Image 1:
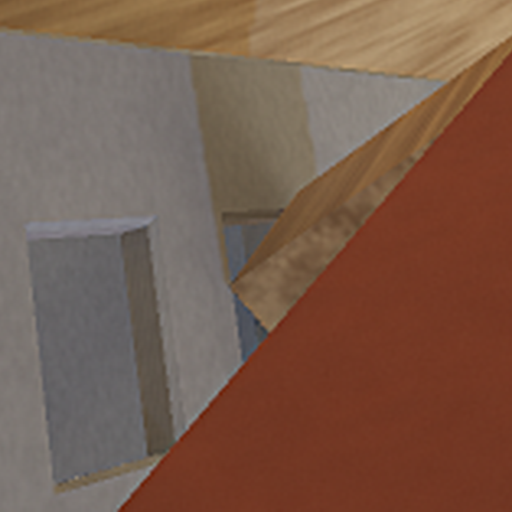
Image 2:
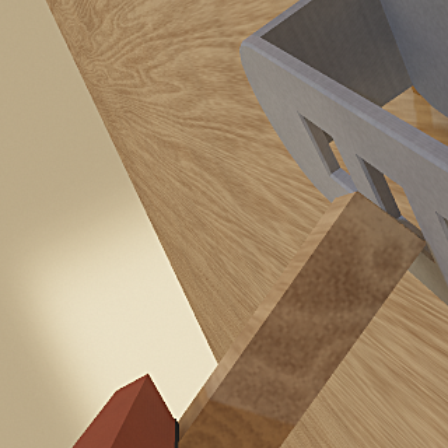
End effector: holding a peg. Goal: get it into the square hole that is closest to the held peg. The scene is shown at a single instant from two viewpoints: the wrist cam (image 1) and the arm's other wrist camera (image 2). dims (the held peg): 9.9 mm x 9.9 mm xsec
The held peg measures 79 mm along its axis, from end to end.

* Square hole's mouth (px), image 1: [285, 313]
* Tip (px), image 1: [320, 304]
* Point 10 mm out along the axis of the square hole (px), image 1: [452, 267]
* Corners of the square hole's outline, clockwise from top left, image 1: [225, 219], [311, 214], [341, 401], [255, 427]
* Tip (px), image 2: [379, 218]
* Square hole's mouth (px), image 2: [395, 208]
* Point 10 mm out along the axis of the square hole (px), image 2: [322, 256]
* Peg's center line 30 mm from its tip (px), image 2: [231, 426]
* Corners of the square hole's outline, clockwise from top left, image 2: [357, 156], [402, 189], [433, 260], [389, 224]
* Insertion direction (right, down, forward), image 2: [0.83, -0.56, -0.10]
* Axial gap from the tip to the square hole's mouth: 2 mm
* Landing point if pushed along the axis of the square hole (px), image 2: [394, 208]
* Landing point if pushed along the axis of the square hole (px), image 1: [285, 313]
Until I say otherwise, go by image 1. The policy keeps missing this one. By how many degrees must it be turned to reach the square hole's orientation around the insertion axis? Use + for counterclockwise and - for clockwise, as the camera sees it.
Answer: -27.8°
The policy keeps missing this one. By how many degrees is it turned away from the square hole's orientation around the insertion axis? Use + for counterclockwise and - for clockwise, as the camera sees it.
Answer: 27.8°
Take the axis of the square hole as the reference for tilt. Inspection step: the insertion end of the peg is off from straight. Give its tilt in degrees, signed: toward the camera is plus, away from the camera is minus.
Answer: -12.2°
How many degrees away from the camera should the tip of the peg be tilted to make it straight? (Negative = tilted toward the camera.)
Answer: -12.2°
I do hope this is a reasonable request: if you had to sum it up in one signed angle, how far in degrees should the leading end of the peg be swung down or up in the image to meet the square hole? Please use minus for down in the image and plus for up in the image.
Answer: +17.2°
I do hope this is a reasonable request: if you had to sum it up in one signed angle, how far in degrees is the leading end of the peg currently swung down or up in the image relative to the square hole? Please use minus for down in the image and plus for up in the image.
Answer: -17.2°
